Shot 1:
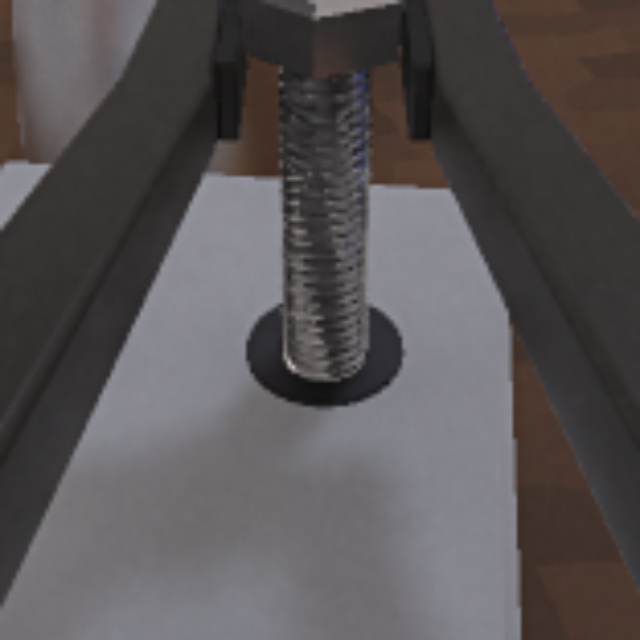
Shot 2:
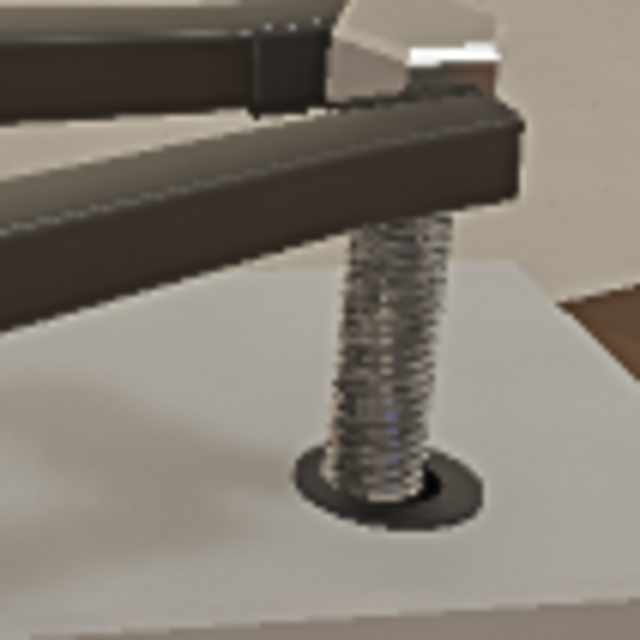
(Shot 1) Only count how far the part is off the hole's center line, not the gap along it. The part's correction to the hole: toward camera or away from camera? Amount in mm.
Away from camera, 2.2 mm.
